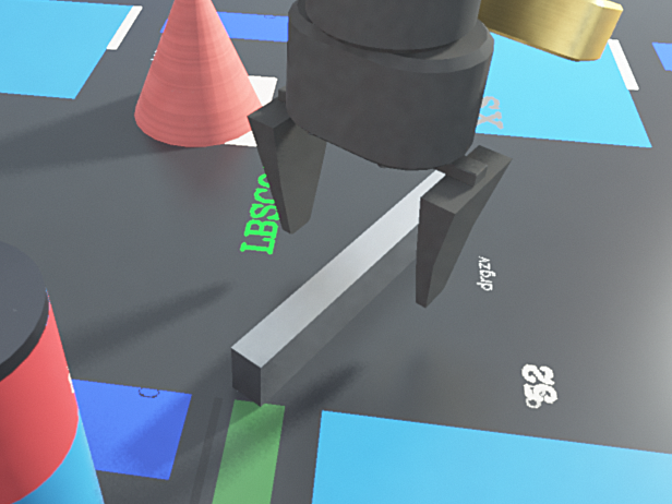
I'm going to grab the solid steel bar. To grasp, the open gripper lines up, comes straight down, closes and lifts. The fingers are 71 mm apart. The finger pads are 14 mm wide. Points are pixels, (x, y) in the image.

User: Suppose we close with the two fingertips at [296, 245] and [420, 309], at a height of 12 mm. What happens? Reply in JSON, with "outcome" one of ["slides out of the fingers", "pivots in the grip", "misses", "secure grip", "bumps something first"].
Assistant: {"outcome": "secure grip"}
